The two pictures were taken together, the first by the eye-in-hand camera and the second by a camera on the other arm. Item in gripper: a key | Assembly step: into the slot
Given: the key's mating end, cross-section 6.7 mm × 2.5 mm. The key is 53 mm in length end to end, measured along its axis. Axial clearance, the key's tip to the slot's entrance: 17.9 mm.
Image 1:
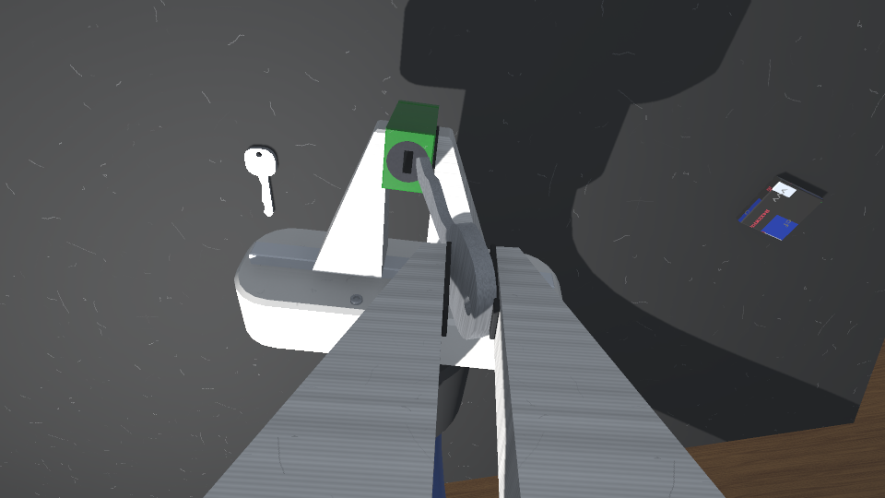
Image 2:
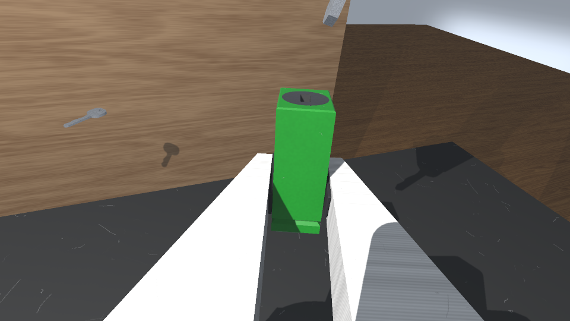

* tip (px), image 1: (420, 161)
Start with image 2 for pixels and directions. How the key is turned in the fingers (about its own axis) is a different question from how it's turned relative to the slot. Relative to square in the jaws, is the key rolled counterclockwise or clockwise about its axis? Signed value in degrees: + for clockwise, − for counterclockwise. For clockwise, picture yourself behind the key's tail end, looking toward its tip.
4
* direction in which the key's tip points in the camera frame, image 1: [-0.24, -0.67, 0.71]
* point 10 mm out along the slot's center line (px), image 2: (308, 59)
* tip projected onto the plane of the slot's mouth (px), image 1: (424, 141)
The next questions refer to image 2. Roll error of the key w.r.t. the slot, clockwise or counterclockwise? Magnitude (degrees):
3° counterclockwise
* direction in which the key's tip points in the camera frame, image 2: [-0.33, 0.70, 0.63]
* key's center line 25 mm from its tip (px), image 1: (444, 222)
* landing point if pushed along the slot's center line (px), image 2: (319, 91)
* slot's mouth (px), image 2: (305, 98)
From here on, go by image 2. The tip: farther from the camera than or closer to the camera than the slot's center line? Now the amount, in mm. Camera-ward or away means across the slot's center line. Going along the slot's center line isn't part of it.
7 mm farther
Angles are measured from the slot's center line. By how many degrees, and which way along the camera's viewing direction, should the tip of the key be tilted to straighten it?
11° toward the camera
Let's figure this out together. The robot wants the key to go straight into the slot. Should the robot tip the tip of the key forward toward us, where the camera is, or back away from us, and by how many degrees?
Forward toward us, 11 degrees.
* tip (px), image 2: (327, 24)
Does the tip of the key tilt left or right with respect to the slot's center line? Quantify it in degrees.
18° left
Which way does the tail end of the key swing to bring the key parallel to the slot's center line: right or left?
left
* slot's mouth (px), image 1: (407, 162)
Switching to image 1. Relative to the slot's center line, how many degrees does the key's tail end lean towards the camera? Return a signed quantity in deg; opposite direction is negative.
-11
